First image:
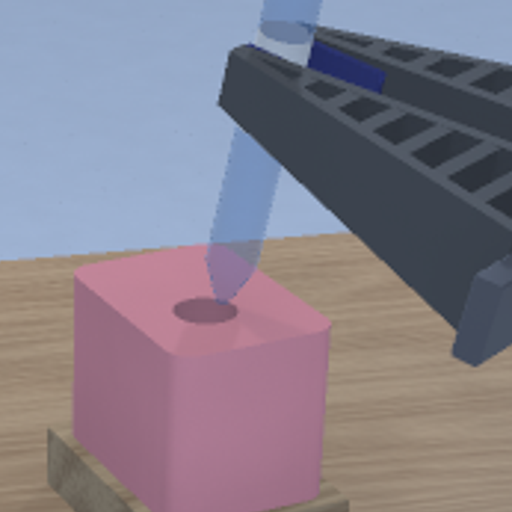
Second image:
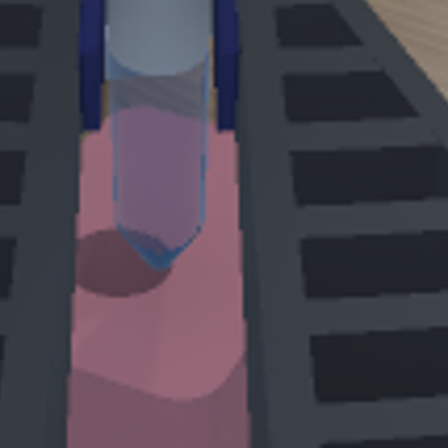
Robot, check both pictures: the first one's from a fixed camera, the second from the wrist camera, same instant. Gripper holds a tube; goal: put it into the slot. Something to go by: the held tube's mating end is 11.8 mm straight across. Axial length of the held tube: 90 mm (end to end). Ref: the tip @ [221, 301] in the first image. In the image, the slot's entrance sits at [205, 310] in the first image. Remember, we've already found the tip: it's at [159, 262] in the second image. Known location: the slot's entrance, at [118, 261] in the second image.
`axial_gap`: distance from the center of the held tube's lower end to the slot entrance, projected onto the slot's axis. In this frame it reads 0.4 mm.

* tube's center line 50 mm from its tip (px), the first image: [268, 104]
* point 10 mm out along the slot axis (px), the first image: [206, 270]
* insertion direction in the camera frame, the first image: [0.03, 0.87, 0.49]
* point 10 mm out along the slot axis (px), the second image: [116, 208]
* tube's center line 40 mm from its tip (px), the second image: [159, 67]
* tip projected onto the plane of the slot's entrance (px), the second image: [159, 264]
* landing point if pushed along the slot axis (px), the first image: [221, 303]

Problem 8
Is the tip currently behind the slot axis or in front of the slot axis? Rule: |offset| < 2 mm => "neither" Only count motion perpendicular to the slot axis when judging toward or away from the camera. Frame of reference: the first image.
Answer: behind

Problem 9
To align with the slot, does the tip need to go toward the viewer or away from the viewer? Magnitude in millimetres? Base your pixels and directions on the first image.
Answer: toward, 4.4 mm

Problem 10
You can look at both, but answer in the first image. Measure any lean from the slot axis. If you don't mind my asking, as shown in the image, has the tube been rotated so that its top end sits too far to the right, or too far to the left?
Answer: Its top end sits 9.5° too far to the right.

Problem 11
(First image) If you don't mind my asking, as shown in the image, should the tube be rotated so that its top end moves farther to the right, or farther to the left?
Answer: Its top end should move 9.5° farther to the left.

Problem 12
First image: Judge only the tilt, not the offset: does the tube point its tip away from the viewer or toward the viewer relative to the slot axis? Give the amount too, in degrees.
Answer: away, 6.5°

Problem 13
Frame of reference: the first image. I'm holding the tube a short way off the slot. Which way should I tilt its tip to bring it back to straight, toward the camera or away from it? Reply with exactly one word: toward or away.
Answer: toward
